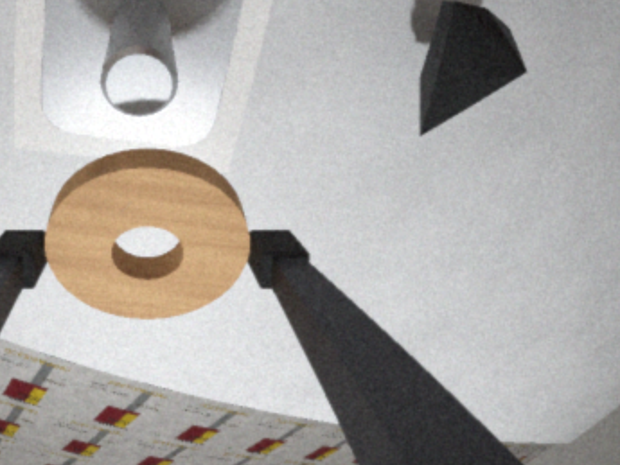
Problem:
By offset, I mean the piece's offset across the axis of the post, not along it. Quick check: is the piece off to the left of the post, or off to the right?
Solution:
It's off to the right.

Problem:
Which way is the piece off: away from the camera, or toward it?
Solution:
away

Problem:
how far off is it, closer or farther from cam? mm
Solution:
farther, 37.4 mm
